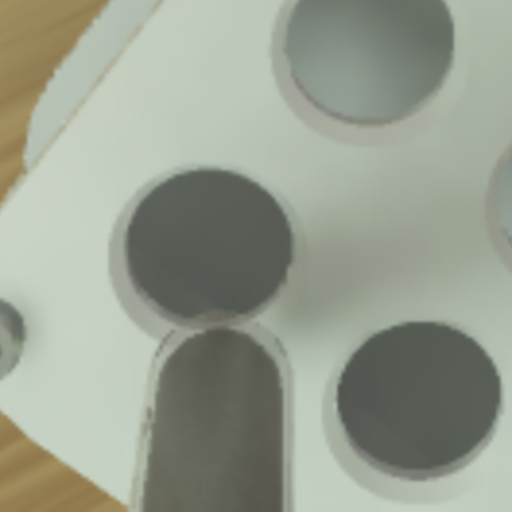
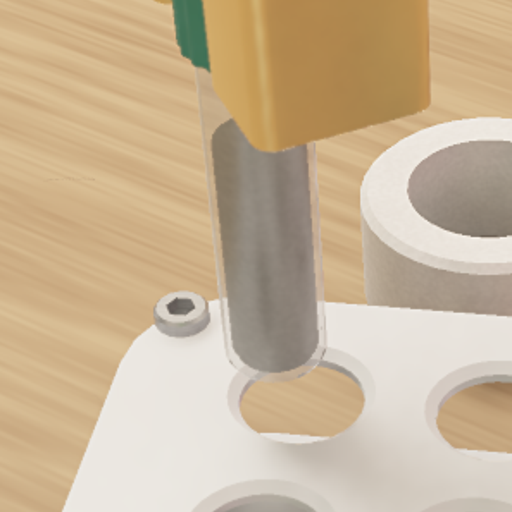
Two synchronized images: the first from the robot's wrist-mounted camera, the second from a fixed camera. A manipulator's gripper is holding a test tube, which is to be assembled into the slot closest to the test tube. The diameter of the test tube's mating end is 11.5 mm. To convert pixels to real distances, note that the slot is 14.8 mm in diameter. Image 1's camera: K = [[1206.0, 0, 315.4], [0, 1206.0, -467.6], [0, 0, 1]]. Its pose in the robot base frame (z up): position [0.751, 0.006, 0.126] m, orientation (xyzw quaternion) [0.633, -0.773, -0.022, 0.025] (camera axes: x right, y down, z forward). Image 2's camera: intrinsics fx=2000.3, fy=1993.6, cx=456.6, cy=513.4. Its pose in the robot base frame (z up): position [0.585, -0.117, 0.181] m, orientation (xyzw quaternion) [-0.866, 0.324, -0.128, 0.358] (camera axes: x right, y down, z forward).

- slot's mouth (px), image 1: (208, 258)
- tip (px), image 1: (220, 373)
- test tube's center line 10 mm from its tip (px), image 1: (213, 480)
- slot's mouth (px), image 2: (301, 392)
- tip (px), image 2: (276, 351)
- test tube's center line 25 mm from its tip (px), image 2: (261, 171)
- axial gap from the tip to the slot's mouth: 9.0 mm
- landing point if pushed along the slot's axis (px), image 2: (282, 410)
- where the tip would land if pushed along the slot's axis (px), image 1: (227, 295)

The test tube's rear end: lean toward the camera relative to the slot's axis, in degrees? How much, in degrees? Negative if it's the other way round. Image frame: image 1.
0

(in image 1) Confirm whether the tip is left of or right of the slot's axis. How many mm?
right, 2.0 mm

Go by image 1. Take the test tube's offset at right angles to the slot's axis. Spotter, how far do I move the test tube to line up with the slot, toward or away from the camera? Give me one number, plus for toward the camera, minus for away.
+3.1 mm
